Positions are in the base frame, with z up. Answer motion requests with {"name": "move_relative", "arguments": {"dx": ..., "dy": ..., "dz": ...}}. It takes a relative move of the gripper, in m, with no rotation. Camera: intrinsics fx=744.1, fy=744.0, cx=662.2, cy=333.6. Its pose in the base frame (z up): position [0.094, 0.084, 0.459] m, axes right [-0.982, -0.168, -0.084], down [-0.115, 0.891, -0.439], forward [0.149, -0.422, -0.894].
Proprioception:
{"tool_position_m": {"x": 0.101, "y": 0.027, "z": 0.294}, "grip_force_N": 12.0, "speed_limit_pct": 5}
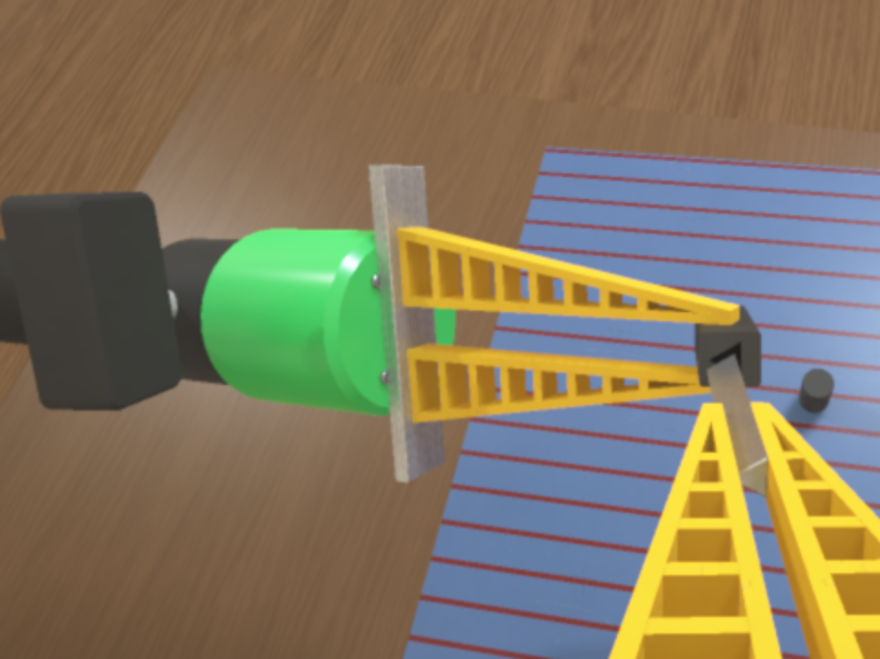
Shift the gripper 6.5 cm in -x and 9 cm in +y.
{"name": "move_relative", "arguments": {"dx": -0.065, "dy": 0.090, "dz": 0.000}}
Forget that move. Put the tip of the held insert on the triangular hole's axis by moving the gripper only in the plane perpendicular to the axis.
{"name": "move_relative", "arguments": {"dx": -0.001, "dy": -0.002, "dz": 0.001}}
